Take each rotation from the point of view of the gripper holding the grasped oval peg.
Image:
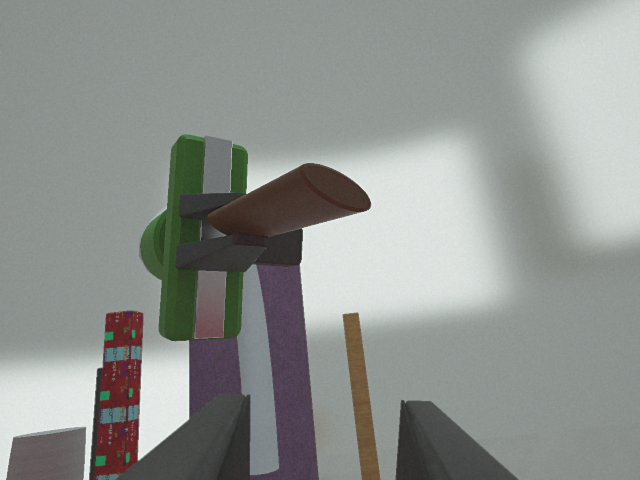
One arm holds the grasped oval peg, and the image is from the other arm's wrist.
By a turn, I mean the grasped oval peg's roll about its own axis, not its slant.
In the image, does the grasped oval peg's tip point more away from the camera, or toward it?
Toward
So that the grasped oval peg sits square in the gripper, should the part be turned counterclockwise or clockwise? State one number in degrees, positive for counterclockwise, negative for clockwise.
-16
